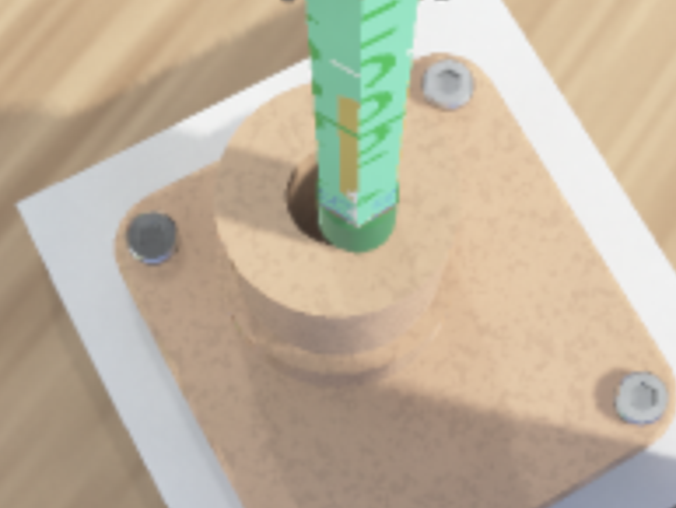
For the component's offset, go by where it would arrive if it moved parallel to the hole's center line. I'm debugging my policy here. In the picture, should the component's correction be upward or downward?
Upward
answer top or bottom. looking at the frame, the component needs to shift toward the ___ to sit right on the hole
top
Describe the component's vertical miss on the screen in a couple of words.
Too far down
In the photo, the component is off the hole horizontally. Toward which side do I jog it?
The left side
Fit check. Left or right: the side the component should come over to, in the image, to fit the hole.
Left
